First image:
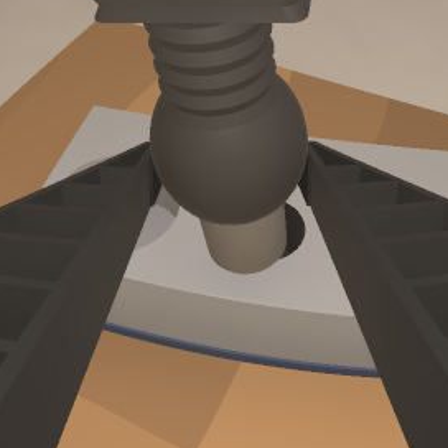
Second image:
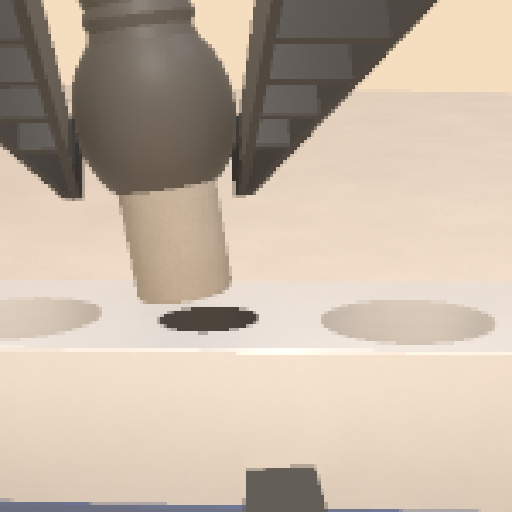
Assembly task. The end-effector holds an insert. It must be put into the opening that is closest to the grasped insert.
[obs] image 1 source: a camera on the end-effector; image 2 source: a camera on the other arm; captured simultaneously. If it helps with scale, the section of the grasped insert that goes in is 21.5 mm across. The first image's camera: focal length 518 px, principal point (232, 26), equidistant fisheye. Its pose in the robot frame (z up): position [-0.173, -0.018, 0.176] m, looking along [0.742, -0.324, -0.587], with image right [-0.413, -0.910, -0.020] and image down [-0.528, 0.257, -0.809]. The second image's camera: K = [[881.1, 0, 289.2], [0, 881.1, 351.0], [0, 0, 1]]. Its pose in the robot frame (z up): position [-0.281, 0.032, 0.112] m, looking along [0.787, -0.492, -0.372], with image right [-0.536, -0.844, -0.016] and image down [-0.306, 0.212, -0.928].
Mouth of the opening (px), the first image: (264, 227)
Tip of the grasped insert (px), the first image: (247, 242)
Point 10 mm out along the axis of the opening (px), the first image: (266, 207)
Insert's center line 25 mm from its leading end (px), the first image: (236, 183)
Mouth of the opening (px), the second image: (209, 318)
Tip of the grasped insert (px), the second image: (185, 291)
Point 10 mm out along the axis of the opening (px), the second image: (207, 278)
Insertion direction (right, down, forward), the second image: [0.01, 0.96, 0.29]
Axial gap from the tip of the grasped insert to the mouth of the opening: 9.7 mm
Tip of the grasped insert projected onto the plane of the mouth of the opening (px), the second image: (187, 333)
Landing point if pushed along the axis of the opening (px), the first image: (246, 261)
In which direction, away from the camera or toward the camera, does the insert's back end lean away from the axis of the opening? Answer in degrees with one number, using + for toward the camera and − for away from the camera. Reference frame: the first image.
0.7
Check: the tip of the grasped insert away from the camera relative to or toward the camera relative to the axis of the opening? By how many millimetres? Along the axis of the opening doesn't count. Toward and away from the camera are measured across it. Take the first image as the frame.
12.7 mm toward
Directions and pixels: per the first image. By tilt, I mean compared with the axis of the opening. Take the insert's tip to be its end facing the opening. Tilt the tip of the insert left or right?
Left
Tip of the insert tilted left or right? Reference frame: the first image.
Right
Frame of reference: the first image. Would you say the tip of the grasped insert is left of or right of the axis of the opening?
Left
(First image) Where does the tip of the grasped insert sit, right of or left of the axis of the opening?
Left
